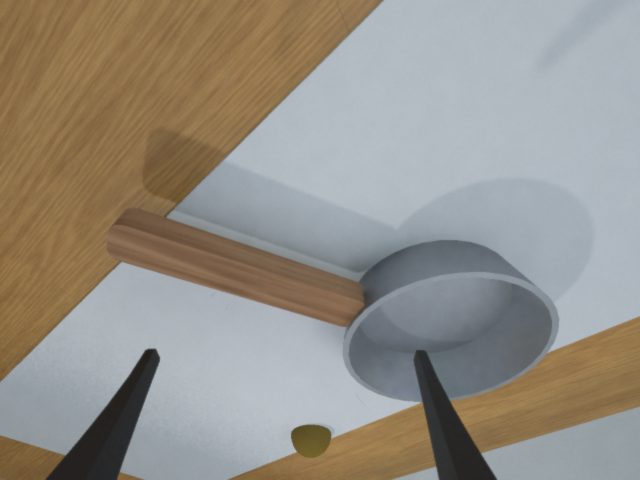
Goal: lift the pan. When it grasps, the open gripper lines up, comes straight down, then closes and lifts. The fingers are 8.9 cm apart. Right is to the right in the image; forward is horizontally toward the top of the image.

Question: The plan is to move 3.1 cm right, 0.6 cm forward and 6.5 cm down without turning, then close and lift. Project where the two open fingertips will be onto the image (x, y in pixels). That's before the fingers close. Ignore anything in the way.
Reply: [267, 229] and [449, 231]

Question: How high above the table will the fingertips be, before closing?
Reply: 1.4 cm

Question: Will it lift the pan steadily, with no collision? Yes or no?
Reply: No
